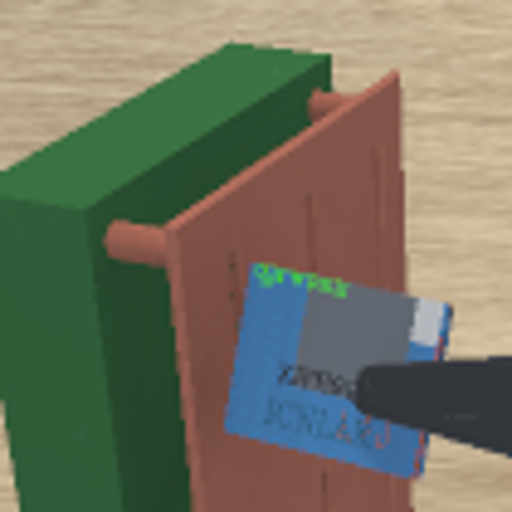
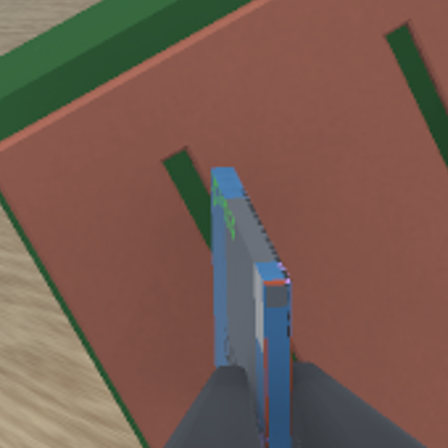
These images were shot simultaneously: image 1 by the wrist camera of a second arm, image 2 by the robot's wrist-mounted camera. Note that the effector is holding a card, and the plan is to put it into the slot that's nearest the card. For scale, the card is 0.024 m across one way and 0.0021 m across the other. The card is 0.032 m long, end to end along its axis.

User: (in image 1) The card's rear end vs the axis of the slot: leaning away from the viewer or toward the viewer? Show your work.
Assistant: If it were straight, the card would be seen about 63° from end-on
It's seen about 57° from end-on
Its rear end leans 63 - 57 = 6° toward the viewer, so its leading end points away from the viewer
Final answer: Toward
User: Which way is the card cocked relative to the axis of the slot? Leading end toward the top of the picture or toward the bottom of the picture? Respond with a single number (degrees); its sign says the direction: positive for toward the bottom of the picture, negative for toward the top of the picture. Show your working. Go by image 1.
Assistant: Leading end at [240, 347]
10 mm back along its center line: [299, 361]
If it were straight, that would be at [303, 358]
The difference has a component of 3.2 px toward the bottom of the picture
At about 7.22 px/mm, that's 3.2 / 7.22 = 0.4 mm
Its rear end leans asin(0.4 / 10) = 2° that way, so its leading end points toward the top of the picture
Final answer: -2
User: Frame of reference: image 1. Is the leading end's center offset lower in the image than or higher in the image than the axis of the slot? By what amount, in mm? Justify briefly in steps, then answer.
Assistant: Leading end at [240, 347], slot at [241, 333]
Gap along the axis ≈ 0.7 mm
Pushed straight in, it lands at [235, 347]
Its miss has a component of 14.5 px toward the bottom of the picture
Scale that way ≈ 7.13 px/mm
Offset = 14.5 / 7.13 = 2.0 mm
Final answer: Lower, 2.0 mm
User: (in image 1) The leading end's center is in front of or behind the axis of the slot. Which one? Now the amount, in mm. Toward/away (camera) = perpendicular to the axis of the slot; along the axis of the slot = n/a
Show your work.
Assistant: Image 1: leading end at [240, 347], slot at [241, 333]
Image 2: leading end at [224, 290], slot at [233, 266]
Let g be the gap along the axis, d the offset away from image 1's camera, and s the offset downward in image 1
s ≈ 2.0 mm
In image 1 it looks 0.1 mm out along the axis: 0.89 g + 0.46 d = 0.1
In image 2 it looks -2.1 mm across the axis (right is positive): 0.79 d - 0.62 s = -2.1
Solving: g = 0.7 mm, d = -1.1 mm
Final answer: In front, 1.1 mm
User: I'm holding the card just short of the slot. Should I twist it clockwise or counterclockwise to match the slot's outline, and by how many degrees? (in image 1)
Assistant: Counterclockwise, 25 degrees.
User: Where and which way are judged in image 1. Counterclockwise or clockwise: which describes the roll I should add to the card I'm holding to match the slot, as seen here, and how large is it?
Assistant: Counterclockwise, 25°.
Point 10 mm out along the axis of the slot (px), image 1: [303, 344]
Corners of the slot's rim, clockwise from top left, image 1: [230, 254], [238, 247], [251, 407], [243, 414]
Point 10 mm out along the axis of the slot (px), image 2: [260, 297]
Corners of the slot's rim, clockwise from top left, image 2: [163, 162], [186, 149], [300, 364], [278, 377]
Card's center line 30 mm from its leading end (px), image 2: [275, 419]
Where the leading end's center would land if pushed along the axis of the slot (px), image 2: [222, 288]
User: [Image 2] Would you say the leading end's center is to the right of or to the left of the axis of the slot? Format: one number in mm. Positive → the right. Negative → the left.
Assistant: -1.1
